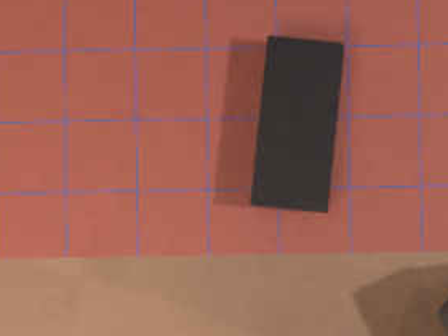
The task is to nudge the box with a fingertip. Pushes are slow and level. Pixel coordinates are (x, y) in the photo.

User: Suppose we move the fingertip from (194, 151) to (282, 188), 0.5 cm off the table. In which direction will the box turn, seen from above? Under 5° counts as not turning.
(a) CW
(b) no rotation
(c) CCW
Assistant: c
